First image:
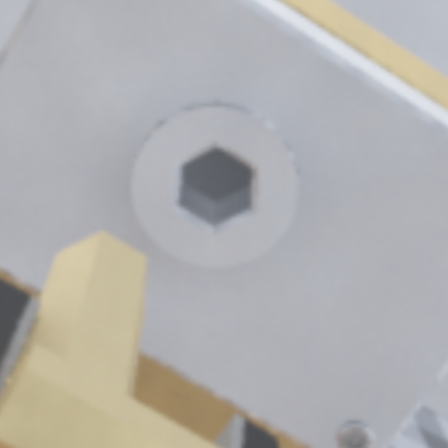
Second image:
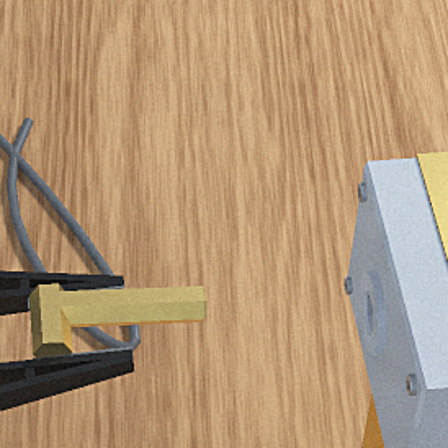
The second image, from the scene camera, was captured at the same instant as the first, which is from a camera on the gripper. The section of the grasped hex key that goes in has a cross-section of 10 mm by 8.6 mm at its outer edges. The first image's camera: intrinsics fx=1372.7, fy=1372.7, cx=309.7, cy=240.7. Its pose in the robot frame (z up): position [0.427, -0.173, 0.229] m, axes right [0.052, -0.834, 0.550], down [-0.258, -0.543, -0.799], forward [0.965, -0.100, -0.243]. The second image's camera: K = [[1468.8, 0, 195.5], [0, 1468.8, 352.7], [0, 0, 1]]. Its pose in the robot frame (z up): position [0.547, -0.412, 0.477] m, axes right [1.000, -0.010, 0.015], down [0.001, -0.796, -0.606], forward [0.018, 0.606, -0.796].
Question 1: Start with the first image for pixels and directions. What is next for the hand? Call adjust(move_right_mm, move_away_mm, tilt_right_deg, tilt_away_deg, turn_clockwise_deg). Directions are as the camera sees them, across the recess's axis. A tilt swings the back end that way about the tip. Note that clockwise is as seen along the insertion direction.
adjust(10.3, 0.6, -1, 4, 0)
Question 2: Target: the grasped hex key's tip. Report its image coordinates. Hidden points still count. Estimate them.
[101, 277]
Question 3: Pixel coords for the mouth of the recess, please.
[215, 188]
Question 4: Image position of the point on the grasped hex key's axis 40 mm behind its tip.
[61, 439]
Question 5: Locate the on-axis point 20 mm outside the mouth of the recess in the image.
[210, 237]
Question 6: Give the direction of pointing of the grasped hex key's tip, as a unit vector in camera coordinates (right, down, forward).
[-0.07, -0.26, 0.96]
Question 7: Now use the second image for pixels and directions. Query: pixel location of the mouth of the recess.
[368, 313]
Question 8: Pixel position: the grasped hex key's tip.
[204, 304]
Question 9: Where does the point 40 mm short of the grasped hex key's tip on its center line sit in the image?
[49, 310]
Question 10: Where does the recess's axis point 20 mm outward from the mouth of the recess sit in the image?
[290, 319]
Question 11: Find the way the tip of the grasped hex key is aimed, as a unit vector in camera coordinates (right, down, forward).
[0.99, -0.04, 0.14]
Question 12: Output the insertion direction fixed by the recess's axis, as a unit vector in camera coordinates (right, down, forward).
[0.99, -0.08, 0.08]
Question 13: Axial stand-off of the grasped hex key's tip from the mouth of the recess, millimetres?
40.9 mm
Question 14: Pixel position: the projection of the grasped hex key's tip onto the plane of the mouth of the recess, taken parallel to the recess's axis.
[359, 291]
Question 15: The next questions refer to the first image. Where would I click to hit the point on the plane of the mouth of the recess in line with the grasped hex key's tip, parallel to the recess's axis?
[136, 168]
